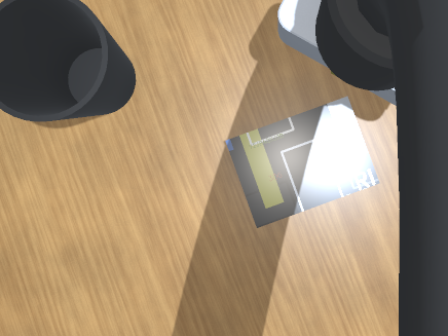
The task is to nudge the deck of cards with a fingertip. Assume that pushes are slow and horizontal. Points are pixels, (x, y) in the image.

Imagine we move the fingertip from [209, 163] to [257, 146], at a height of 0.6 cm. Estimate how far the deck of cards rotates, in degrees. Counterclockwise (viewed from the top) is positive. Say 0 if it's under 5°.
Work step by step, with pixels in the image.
In the image, it goes mostly right.
The center of mass is at [301, 161].
The push's line passes above the center of mass.
Pushing right, above the center of mass, turns it clockwise.
Answer: -13
